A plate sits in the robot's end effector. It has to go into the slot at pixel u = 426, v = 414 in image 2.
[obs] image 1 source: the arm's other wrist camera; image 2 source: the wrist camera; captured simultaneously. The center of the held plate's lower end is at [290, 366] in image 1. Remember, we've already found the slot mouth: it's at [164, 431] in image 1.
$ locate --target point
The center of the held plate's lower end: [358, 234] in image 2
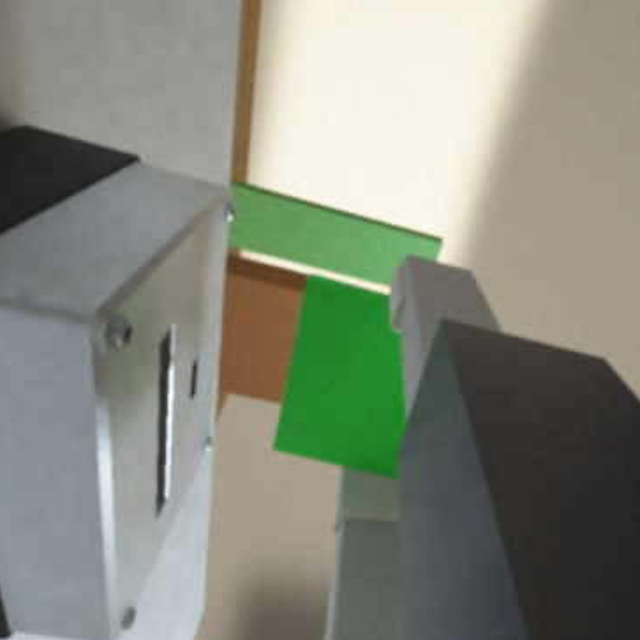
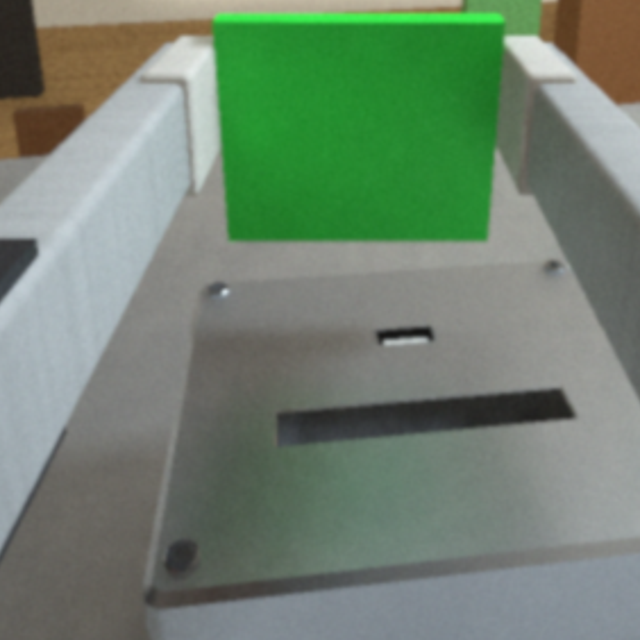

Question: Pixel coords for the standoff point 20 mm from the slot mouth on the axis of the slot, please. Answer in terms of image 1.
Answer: [248, 448]

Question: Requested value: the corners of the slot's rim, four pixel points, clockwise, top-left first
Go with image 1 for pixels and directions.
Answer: [173, 325], [167, 497], [156, 519], [160, 343]

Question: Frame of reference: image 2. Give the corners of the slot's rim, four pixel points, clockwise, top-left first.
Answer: [277, 411], [560, 386], [576, 417], [277, 445]

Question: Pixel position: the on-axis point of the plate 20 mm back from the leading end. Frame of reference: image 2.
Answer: [358, 148]

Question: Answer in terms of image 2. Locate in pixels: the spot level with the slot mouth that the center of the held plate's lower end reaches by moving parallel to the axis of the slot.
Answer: [358, 334]

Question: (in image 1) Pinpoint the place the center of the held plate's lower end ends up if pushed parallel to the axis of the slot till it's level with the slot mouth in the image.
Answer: [197, 346]

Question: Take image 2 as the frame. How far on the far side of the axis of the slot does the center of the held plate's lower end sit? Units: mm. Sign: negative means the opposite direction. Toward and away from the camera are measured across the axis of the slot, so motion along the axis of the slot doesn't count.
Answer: 22

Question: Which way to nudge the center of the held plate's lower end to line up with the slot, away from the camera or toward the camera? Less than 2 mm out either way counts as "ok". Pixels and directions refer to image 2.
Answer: Toward

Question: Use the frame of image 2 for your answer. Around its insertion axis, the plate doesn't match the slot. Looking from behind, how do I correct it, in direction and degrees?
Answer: Counter-clockwise by 7°

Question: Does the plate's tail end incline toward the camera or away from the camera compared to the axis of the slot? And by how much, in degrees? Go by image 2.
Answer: 3 degrees toward

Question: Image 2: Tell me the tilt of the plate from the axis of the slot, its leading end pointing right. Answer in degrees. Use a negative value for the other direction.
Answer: 0

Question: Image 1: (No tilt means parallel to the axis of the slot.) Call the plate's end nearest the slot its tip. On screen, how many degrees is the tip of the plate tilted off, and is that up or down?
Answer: 2°, up
